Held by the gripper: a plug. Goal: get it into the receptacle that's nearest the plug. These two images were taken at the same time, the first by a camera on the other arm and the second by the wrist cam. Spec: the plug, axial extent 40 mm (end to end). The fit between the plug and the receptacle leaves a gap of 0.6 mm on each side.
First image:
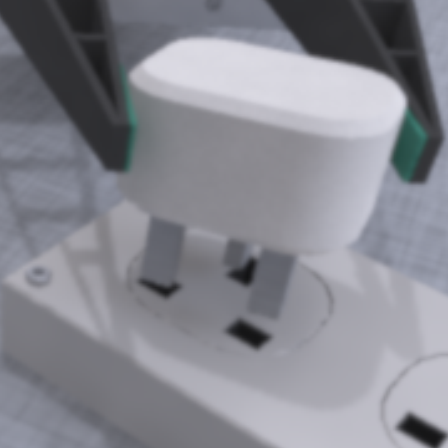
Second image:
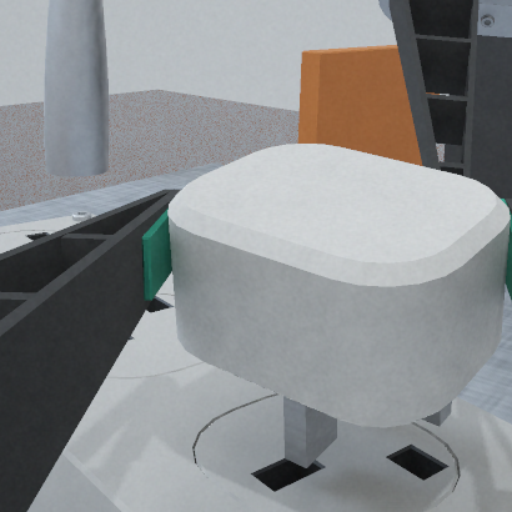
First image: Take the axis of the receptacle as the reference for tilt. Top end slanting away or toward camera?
away

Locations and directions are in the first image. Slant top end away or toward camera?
toward

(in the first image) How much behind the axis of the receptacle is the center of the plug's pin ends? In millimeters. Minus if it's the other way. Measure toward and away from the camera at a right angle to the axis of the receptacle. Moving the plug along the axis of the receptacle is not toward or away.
-2

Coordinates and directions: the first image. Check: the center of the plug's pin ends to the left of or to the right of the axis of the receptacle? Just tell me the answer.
Left

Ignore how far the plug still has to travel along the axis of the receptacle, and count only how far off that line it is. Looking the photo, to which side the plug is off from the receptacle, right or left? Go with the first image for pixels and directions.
Left

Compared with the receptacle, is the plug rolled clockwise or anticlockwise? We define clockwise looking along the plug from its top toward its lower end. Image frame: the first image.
Anticlockwise

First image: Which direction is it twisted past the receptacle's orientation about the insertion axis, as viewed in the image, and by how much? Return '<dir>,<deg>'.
counterclockwise,14

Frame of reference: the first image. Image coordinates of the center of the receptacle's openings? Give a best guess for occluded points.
[228, 286]

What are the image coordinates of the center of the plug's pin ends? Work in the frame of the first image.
[225, 275]

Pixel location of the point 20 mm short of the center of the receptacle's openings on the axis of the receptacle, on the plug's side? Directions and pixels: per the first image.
[248, 205]

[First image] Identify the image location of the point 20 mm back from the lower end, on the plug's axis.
[246, 182]

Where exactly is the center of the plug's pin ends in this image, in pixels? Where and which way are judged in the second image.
[339, 423]

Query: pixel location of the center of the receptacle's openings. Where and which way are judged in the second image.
[325, 453]

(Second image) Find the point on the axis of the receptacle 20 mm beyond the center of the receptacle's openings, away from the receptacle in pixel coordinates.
[332, 335]

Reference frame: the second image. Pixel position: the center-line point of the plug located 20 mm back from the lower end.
[339, 314]

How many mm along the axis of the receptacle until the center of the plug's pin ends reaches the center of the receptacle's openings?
4 mm

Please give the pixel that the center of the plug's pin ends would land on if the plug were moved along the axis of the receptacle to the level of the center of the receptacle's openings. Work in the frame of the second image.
[338, 447]

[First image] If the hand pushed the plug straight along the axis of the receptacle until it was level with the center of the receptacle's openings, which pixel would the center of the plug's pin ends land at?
[221, 292]

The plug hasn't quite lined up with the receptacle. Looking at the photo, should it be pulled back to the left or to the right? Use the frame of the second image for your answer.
It should be pulled back to the left.

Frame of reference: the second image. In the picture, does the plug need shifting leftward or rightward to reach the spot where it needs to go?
It needs shifting leftward.

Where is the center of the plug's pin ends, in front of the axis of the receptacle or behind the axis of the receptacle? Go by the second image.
Behind

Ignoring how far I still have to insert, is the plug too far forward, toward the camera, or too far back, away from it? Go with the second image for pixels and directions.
It's too far back.
